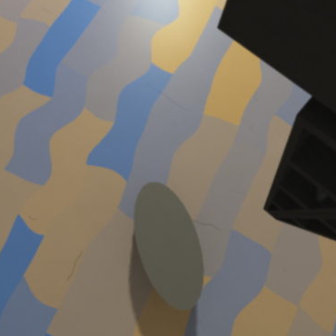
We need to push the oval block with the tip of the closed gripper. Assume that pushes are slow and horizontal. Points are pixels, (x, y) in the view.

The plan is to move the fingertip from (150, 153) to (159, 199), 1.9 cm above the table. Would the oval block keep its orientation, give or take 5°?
Yes.
